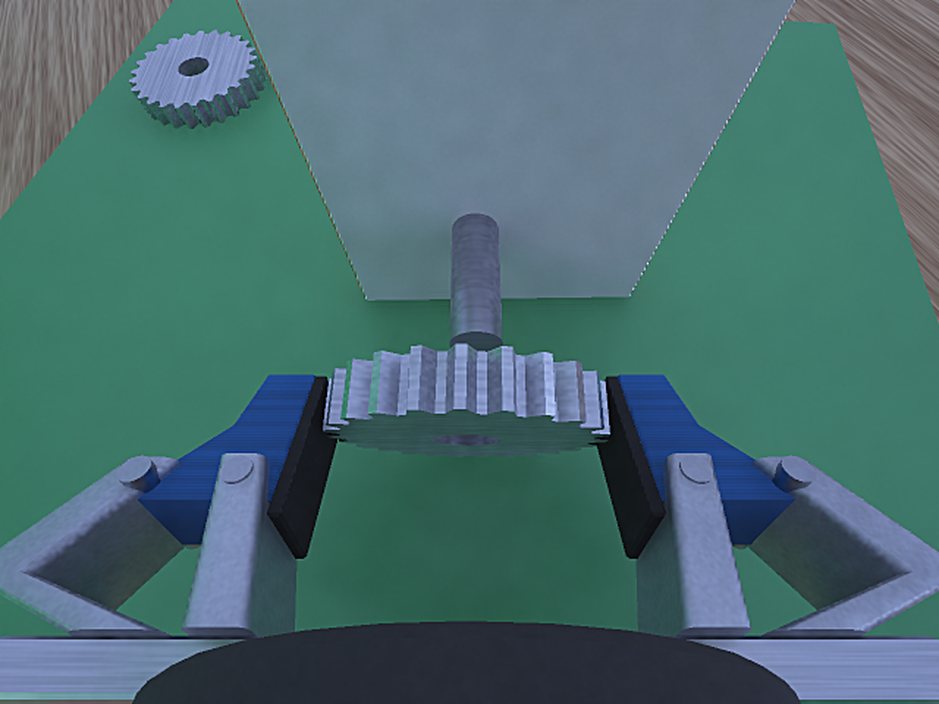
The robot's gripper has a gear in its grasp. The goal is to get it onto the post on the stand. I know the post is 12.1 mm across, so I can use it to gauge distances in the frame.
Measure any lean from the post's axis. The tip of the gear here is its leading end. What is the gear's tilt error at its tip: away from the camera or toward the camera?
The tip is off by 5.4° toward the camera.
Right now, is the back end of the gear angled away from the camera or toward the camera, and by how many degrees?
Away from the camera, 5.4 degrees
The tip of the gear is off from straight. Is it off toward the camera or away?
toward
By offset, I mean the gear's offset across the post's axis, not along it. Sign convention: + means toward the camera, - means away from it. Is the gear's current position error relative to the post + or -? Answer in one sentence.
The error is +.
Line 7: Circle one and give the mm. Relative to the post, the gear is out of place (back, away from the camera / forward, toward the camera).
Forward, toward the camera, 5 mm
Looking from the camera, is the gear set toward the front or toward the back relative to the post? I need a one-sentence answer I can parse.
It is set toward the front.
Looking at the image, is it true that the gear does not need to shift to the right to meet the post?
No
